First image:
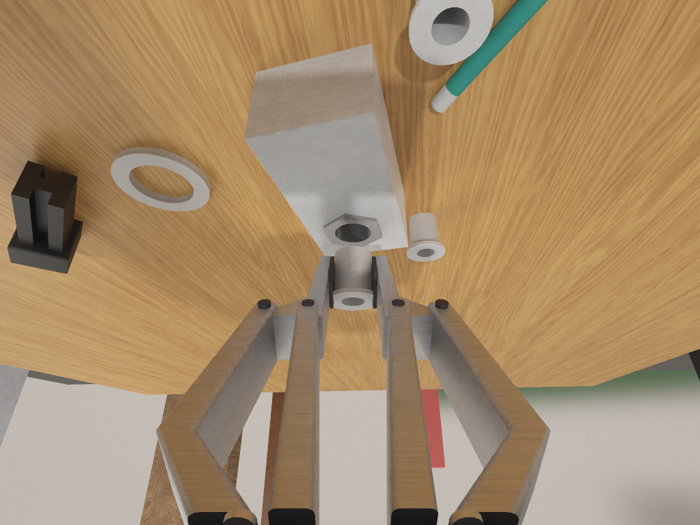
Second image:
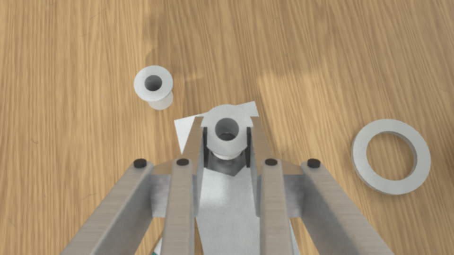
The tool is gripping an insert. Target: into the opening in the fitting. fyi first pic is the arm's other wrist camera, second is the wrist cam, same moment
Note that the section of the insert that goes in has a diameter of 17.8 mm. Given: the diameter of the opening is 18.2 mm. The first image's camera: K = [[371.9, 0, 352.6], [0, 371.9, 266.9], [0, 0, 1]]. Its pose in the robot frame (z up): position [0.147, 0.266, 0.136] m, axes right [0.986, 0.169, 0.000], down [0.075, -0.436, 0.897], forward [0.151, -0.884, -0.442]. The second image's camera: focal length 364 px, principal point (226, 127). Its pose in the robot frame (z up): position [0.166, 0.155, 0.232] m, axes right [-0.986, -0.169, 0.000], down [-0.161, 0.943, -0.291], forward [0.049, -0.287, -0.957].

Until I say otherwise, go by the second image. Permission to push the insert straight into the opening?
Yes. It's lined up and straight, so slide it straight in.

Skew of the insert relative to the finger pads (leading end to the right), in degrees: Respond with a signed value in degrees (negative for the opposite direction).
0
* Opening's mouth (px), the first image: (353, 233)
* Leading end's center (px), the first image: (353, 254)
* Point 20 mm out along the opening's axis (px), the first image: (353, 269)
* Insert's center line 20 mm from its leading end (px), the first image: (353, 292)
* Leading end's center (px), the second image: (227, 142)
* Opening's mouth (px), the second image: (227, 148)
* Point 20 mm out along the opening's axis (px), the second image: (227, 139)
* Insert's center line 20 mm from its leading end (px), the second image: (226, 131)
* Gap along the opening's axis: 12.2 mm
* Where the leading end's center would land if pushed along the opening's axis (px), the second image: (227, 148)
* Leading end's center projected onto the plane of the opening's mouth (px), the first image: (353, 233)

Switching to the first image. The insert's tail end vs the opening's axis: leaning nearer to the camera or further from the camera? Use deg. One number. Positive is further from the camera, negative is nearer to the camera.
0
